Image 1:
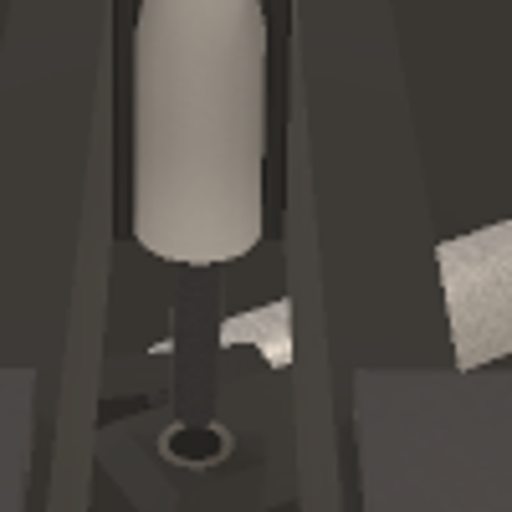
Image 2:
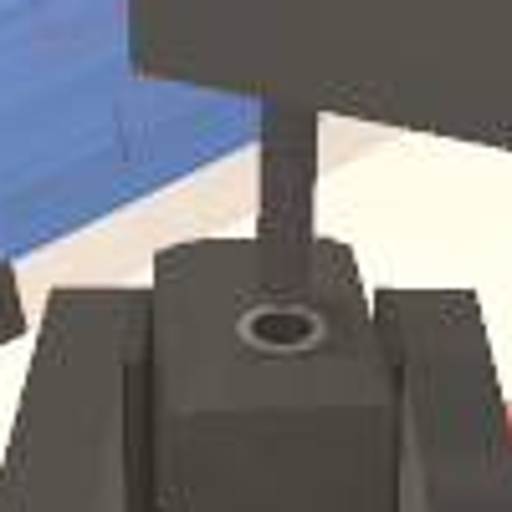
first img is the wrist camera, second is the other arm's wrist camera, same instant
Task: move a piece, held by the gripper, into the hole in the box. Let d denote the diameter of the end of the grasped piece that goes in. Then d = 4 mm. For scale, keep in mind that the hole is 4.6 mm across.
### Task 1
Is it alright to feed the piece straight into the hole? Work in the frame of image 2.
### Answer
Yes. It's lined up and straight, so push it straight in.
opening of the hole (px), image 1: [195, 443]
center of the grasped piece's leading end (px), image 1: [195, 417]
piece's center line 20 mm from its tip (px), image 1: [198, 206]
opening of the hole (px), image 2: [282, 328]
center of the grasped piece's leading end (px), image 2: [283, 298]
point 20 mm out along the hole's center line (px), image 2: [290, 76]
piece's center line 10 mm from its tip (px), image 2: [287, 174]
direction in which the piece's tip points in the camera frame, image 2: [-0.05, 0.88, 0.47]
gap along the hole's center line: 2.5 mm
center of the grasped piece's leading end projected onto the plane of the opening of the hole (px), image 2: [282, 328]
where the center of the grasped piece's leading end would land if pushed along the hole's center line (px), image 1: [195, 443]
